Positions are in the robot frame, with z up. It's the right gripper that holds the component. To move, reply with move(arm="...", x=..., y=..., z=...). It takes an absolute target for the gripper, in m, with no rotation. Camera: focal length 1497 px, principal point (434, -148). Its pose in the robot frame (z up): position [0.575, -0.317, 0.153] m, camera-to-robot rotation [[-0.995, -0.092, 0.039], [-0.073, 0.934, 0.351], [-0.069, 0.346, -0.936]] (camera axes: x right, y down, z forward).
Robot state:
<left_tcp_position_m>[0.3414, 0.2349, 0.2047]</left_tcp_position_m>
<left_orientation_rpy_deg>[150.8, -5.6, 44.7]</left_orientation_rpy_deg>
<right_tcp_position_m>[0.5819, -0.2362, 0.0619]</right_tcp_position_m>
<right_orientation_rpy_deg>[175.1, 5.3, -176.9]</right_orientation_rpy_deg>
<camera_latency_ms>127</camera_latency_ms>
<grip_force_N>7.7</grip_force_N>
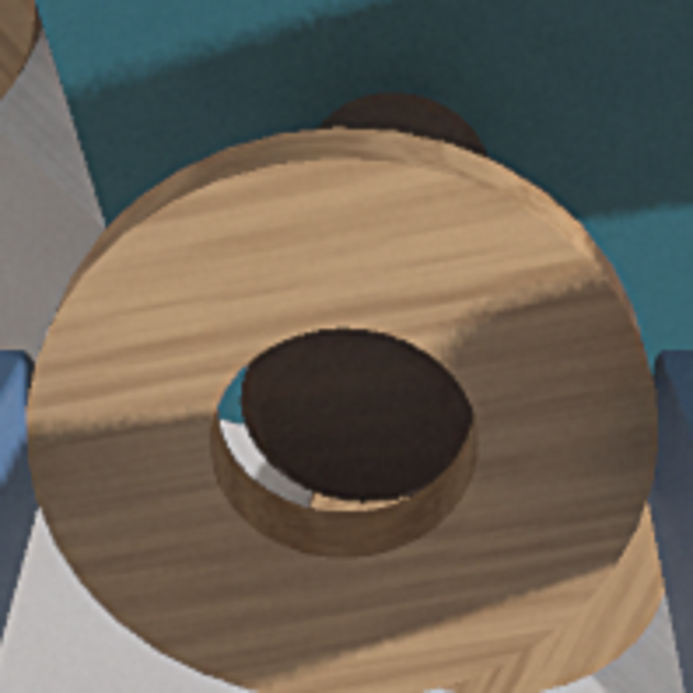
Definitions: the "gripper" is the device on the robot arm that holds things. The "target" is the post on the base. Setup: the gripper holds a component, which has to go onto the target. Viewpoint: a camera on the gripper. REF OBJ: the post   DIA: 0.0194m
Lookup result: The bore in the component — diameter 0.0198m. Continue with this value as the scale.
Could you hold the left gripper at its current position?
move(arm="left", x=0.3414, y=0.2349, z=0.2047)
